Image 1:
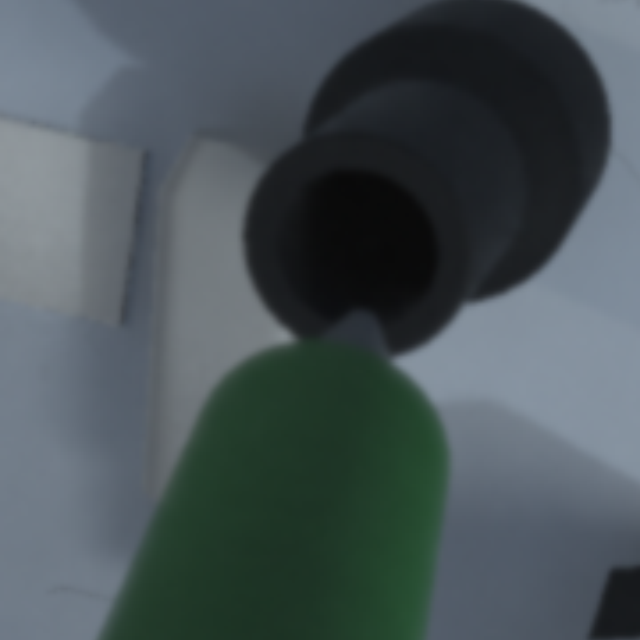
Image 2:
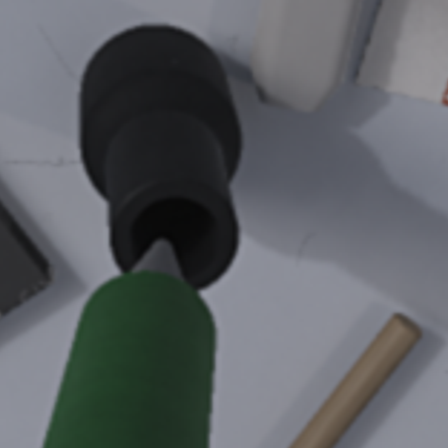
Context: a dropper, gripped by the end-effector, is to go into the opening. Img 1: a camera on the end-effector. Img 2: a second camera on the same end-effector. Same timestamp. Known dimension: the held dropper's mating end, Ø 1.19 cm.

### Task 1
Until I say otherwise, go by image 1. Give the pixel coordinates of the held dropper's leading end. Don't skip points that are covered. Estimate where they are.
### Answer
[361, 326]

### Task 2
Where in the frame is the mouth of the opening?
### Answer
[357, 249]

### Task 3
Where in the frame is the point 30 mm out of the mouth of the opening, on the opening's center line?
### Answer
[259, 345]

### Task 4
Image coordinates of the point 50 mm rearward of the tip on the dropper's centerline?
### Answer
[279, 607]

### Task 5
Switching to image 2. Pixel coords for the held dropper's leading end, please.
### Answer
[162, 248]

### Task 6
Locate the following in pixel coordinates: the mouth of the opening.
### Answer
[174, 239]

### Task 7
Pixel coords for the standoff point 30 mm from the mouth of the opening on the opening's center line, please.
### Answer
[189, 343]

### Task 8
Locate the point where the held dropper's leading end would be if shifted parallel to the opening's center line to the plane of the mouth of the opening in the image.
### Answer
[158, 215]

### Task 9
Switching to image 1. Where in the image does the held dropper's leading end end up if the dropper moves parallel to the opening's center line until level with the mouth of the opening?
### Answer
[390, 293]

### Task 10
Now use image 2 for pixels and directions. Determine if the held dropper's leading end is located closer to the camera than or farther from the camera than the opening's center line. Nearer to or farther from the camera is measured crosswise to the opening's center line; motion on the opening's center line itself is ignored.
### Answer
closer

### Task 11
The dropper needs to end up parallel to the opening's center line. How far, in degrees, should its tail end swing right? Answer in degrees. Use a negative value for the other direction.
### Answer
6

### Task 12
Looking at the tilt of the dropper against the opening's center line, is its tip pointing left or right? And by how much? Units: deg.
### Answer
right, 6°

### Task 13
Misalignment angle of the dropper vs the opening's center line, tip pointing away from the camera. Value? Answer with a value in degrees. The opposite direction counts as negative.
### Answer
5

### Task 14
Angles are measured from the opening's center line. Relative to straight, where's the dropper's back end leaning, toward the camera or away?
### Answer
It's leaning toward the camera.

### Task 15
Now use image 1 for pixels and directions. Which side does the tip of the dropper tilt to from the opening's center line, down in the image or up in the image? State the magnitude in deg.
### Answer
up, 4°

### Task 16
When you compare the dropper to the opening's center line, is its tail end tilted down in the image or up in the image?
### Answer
down
